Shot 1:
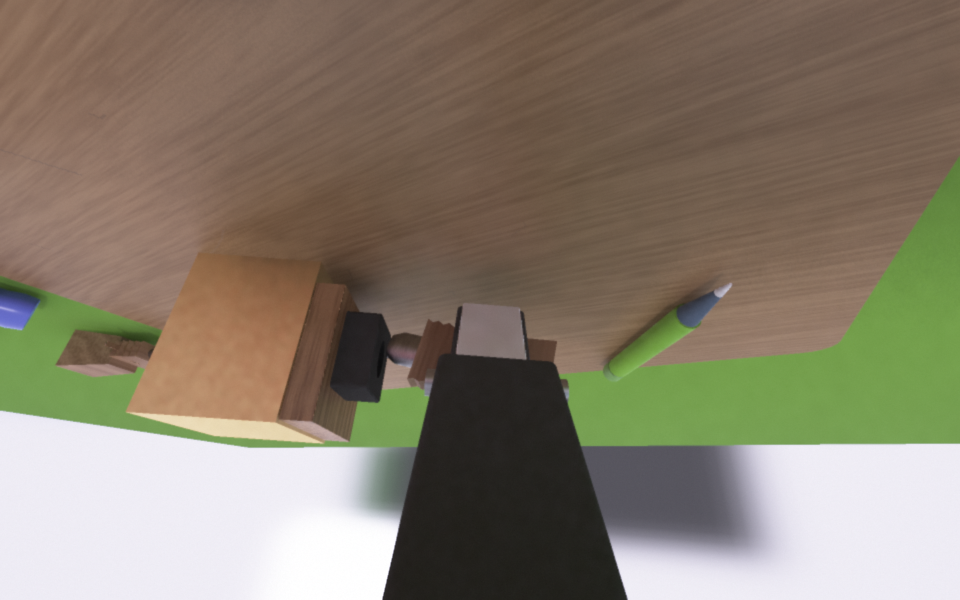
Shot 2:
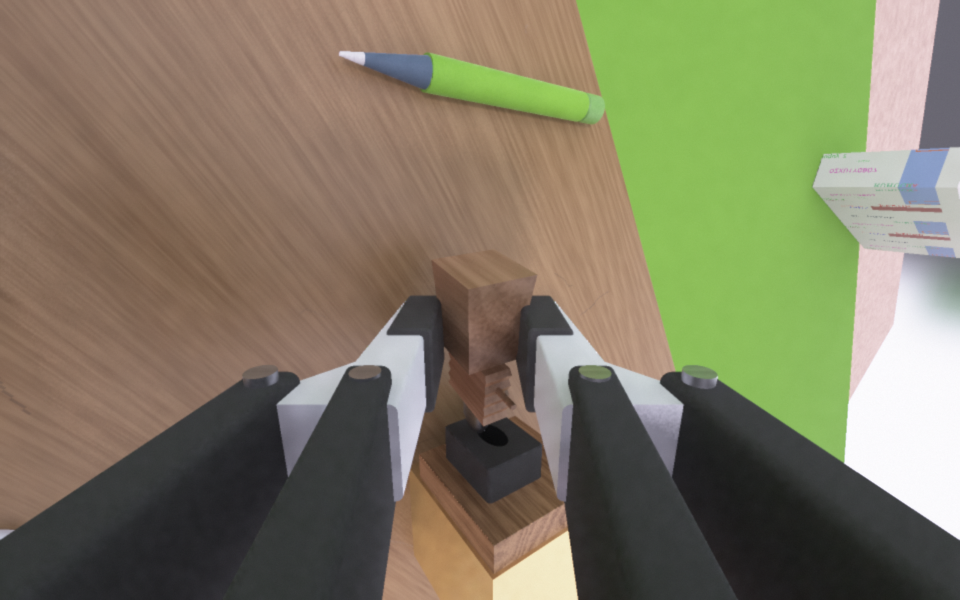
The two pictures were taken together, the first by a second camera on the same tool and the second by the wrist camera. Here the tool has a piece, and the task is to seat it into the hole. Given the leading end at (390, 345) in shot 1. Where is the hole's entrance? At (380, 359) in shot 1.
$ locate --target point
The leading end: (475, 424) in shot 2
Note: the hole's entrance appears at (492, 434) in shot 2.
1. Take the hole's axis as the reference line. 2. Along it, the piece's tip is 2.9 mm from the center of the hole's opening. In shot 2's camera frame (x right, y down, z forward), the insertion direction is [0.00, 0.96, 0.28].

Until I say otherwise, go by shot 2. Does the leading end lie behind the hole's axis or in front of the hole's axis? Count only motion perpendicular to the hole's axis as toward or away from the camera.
behind
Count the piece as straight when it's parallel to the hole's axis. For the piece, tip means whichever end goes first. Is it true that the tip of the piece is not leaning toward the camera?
Yes
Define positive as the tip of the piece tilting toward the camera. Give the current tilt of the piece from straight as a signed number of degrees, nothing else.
-10.8
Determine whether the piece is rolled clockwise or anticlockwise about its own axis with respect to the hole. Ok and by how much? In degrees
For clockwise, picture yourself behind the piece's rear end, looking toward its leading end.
3.4° clockwise
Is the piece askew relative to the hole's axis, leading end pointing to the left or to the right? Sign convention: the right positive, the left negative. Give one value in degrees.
-2.6
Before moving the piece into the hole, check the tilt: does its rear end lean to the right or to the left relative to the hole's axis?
right
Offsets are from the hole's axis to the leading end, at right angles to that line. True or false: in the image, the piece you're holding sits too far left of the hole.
True
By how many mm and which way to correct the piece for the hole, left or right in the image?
4.9 mm right
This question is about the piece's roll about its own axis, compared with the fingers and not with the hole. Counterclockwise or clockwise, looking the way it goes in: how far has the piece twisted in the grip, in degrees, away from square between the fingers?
counterclockwise, 30.4 degrees
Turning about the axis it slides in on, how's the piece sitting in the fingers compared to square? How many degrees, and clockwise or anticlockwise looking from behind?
30.4 degrees anticlockwise
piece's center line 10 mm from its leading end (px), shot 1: (420, 352)
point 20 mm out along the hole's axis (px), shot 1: (443, 363)
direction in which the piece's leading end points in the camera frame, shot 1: [-0.97, -0.20, 0.13]
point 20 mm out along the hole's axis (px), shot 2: (492, 372)
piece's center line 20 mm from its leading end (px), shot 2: (478, 368)
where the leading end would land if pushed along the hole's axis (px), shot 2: (475, 433)
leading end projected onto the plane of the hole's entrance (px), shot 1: (380, 344)
